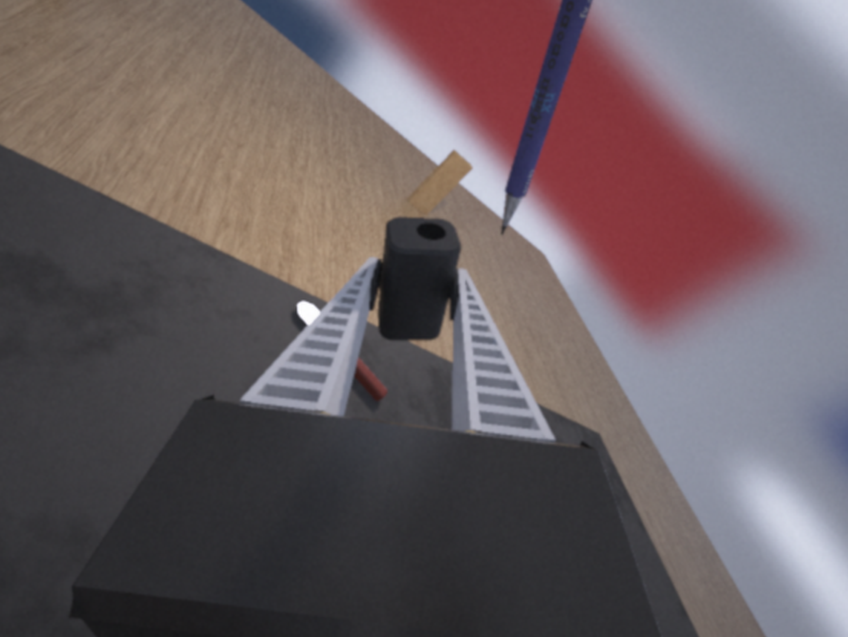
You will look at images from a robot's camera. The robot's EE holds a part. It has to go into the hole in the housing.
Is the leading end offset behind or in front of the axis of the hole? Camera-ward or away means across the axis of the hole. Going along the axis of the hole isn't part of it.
behind
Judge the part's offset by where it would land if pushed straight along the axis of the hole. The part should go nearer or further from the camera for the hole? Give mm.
Nearer, 9 mm.
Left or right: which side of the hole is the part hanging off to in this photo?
right
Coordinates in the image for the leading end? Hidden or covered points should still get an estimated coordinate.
(501, 234)
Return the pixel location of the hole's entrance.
(431, 231)
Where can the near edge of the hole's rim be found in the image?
(428, 239)
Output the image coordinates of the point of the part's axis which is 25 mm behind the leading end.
(518, 181)
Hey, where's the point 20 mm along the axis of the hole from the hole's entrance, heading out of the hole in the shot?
(439, 188)
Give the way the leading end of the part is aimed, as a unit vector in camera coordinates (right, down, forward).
[-0.13, 0.72, 0.68]
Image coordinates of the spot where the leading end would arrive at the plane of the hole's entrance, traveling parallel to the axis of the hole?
(501, 236)
